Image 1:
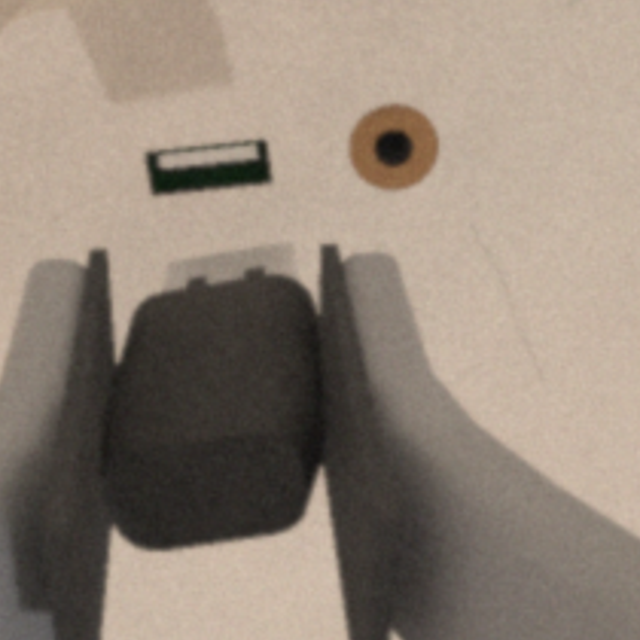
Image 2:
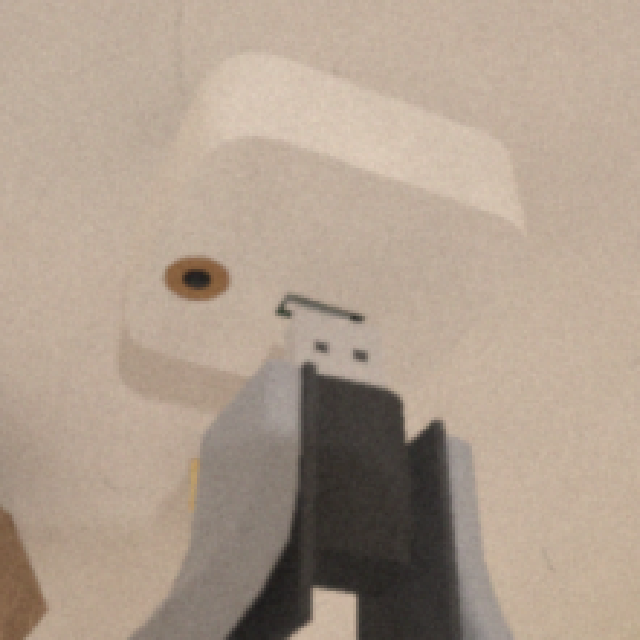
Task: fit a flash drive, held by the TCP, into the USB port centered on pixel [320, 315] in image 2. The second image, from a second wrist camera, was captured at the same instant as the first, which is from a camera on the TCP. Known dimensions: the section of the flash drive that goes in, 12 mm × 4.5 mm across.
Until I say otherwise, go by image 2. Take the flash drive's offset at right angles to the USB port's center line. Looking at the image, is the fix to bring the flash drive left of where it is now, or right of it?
The fix is to bring it left.
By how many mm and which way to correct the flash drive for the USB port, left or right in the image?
1.6 mm left
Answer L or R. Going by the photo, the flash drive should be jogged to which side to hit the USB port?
L
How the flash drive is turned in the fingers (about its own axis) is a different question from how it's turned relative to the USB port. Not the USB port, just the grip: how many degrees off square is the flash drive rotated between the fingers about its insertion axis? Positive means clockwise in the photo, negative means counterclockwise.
-11°
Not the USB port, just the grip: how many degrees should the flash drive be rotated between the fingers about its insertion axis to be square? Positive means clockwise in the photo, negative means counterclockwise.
11°
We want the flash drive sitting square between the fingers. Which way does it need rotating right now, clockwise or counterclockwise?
It needs rotating clockwise, by 11°.
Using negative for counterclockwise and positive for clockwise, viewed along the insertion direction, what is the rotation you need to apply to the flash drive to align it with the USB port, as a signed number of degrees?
+4°
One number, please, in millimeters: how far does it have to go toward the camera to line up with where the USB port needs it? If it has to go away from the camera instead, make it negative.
-7.5 mm
